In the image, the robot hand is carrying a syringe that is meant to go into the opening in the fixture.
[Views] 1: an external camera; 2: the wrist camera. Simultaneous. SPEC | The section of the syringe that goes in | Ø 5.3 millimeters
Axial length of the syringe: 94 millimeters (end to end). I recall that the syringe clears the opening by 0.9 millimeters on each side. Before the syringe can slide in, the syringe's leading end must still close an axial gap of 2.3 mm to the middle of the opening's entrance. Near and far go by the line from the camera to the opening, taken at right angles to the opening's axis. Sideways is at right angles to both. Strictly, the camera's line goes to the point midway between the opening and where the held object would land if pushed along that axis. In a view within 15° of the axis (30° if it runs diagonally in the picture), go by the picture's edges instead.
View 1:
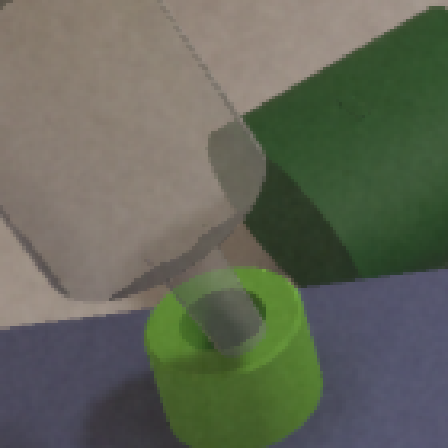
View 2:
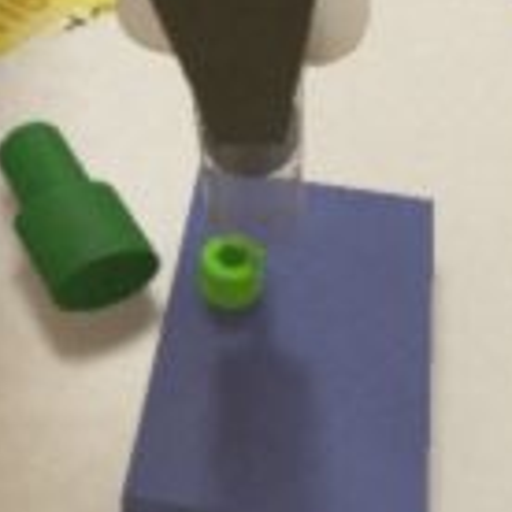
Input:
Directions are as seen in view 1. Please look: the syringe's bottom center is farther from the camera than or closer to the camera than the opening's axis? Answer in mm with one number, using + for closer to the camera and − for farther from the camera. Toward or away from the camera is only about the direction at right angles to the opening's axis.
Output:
+5.3
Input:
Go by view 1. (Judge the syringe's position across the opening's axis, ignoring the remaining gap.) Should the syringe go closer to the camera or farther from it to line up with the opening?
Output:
Farther
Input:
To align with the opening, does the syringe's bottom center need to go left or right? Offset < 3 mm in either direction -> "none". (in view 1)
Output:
none
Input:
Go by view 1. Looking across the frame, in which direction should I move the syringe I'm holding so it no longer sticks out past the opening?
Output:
To the left.
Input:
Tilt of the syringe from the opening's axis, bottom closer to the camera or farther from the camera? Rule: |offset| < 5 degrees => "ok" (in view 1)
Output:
closer
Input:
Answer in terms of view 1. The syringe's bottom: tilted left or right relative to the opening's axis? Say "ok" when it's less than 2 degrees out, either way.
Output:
right
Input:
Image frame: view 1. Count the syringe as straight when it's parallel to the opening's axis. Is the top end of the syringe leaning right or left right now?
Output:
Left
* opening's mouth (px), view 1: (222, 319)
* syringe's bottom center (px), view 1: (242, 338)
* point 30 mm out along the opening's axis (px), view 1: (144, 49)
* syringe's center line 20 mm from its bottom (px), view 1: (122, 165)
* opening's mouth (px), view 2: (232, 256)
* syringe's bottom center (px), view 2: (256, 244)
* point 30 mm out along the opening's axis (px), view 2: (242, 151)
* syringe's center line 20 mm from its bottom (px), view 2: (254, 197)
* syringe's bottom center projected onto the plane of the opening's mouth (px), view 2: (256, 251)
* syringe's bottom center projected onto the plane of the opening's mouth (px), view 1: (248, 357)
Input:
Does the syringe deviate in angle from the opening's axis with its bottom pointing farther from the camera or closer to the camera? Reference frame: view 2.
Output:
farther
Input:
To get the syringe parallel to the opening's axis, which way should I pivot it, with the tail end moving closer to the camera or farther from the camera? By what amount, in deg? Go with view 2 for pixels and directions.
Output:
16 degrees farther
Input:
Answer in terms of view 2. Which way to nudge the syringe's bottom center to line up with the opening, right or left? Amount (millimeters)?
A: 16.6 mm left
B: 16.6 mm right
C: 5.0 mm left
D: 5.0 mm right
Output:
C
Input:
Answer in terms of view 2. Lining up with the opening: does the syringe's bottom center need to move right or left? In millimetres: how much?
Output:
5.0 mm left
